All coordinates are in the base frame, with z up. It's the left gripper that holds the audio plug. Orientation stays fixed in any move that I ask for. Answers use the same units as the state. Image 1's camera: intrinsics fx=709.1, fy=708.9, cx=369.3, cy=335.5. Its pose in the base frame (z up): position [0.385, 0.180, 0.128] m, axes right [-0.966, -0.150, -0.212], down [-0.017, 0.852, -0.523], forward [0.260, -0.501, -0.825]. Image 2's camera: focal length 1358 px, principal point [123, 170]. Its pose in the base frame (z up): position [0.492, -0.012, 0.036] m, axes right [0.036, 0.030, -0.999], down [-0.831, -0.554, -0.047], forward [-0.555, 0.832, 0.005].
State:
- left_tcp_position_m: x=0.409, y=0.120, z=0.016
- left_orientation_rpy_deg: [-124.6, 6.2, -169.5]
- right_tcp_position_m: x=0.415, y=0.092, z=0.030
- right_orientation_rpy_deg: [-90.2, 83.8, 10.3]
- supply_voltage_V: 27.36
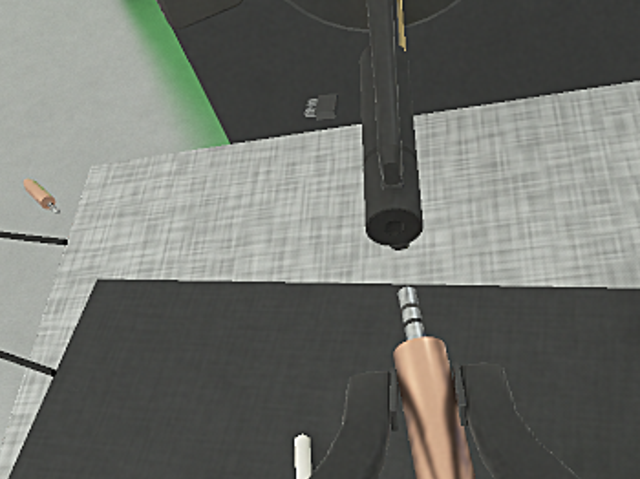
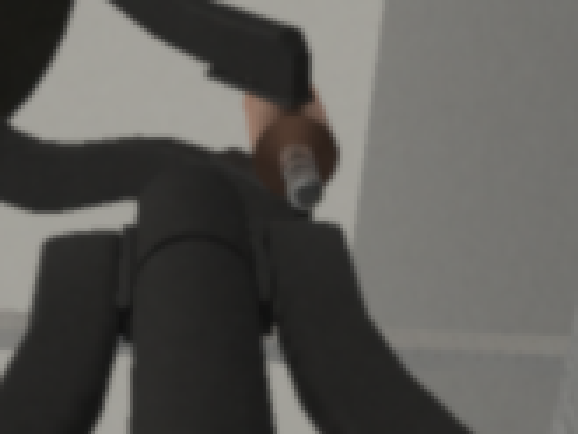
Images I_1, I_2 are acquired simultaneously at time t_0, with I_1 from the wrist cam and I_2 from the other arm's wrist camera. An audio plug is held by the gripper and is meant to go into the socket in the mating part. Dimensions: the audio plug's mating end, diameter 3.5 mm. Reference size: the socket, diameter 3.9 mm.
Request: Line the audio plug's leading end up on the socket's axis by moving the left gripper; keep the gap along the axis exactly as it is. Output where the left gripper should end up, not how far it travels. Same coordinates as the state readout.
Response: x=0.409, y=0.120, z=0.028
